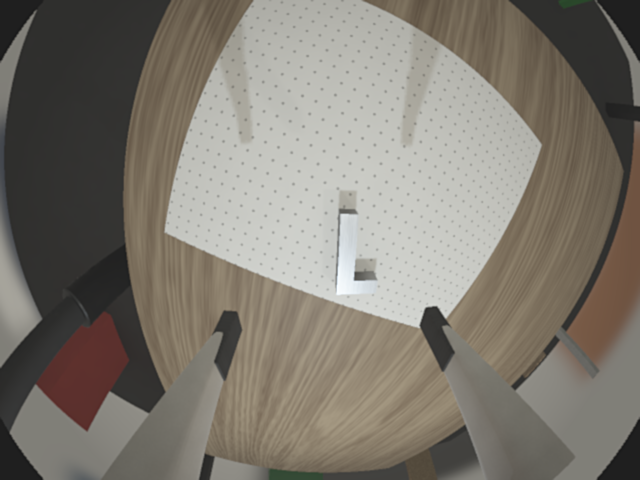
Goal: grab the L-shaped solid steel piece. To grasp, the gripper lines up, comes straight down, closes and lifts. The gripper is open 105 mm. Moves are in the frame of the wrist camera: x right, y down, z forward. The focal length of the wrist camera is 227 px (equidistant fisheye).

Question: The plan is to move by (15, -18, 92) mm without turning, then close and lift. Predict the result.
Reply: It's held firmly, and lifts cleanly.
